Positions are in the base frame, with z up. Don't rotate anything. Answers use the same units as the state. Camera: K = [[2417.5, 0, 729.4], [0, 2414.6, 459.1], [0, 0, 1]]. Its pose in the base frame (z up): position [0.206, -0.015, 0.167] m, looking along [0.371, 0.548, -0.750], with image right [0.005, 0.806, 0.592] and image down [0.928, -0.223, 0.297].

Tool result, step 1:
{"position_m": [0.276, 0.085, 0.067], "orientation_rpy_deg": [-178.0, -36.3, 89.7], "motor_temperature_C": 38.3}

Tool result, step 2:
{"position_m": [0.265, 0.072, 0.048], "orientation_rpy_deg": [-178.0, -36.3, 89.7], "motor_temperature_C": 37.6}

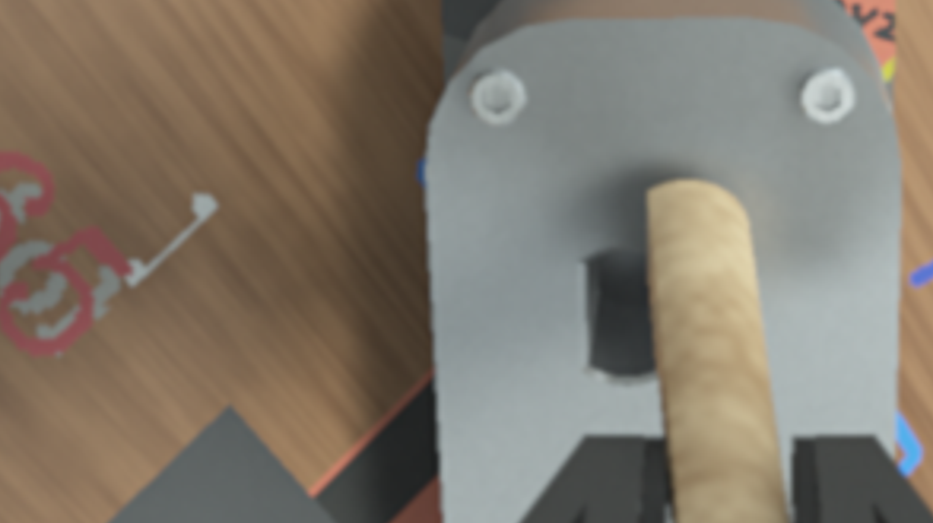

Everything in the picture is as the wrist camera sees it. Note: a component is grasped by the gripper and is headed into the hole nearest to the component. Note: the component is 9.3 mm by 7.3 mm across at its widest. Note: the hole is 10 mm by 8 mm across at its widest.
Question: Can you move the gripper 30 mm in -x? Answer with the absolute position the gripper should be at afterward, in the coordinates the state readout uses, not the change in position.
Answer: [0.235, 0.072, 0.048]

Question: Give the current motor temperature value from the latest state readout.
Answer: 37.6 C

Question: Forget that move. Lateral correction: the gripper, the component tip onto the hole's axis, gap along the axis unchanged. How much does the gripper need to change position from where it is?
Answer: [0.007, -0.004, -0.003]
